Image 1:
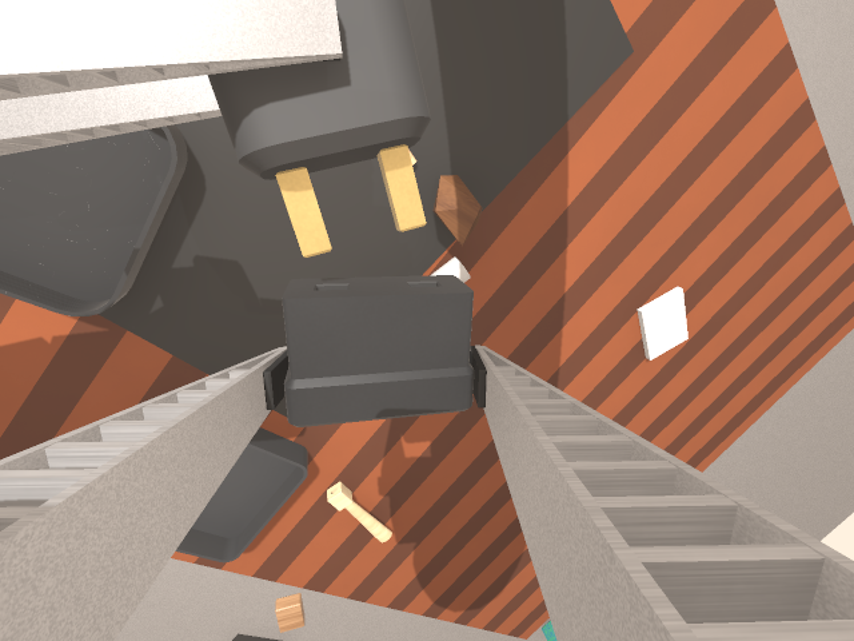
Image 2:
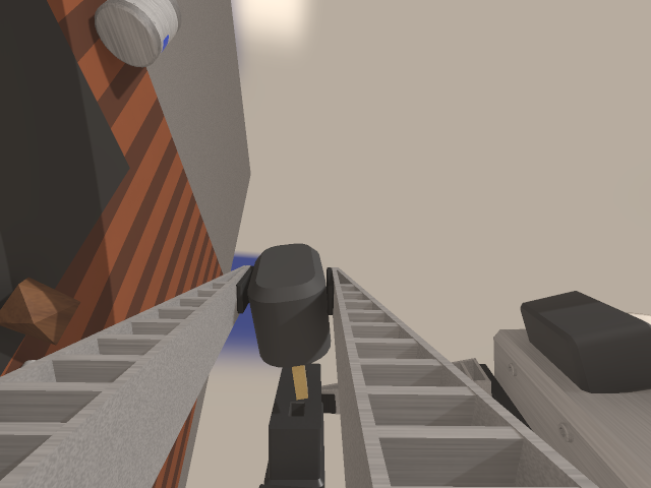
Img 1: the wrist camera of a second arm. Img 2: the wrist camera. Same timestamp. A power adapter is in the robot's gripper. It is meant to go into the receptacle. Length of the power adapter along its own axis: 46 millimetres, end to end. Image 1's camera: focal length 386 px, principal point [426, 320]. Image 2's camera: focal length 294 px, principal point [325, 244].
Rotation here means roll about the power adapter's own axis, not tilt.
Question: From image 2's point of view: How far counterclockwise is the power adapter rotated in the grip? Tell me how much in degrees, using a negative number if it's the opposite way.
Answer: 6
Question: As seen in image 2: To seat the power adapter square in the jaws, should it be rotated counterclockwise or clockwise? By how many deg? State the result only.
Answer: Clockwise, 6°
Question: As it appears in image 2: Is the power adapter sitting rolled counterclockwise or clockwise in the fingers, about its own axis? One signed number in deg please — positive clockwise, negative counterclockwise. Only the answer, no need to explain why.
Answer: -6
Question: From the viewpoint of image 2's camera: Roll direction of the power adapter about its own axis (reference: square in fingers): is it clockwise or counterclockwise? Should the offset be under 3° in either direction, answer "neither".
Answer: Counterclockwise
